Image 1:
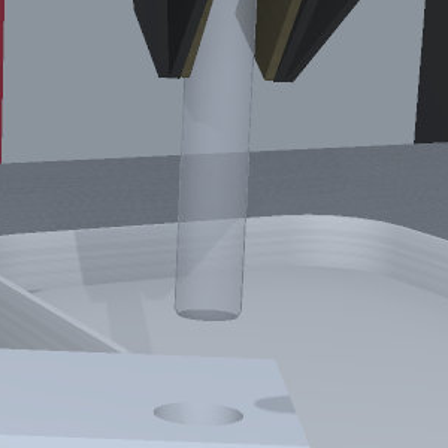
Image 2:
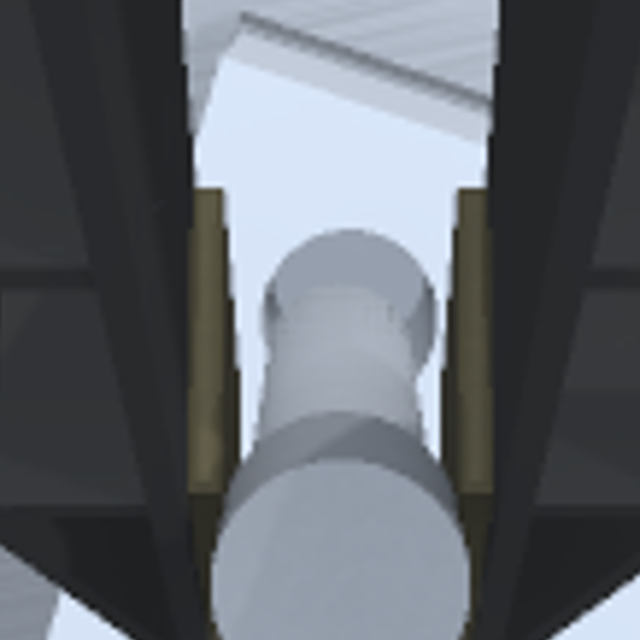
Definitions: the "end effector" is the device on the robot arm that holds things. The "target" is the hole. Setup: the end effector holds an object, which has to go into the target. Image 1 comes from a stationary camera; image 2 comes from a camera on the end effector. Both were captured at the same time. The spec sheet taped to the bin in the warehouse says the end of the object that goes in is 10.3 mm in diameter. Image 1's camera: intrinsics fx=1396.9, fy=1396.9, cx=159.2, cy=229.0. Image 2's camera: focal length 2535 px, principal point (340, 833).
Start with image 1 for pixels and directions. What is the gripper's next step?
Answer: It's lined up and straight, so slide it straight in.
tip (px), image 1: (207, 315)
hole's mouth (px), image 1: (198, 413)
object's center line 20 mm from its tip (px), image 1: (213, 184)
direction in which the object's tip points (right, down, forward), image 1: [-0.04, 0.99, 0.13]
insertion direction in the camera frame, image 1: [-0.04, 0.99, 0.13]
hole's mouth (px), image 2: (349, 320)
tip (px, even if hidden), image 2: (339, 353)
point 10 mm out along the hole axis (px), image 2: (350, 340)
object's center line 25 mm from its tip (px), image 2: (339, 419)
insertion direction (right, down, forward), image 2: [0.00, -0.34, 0.94]
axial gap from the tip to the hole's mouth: 15.4 mm
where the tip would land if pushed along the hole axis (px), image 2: (339, 321)
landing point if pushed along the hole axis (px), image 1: (203, 413)
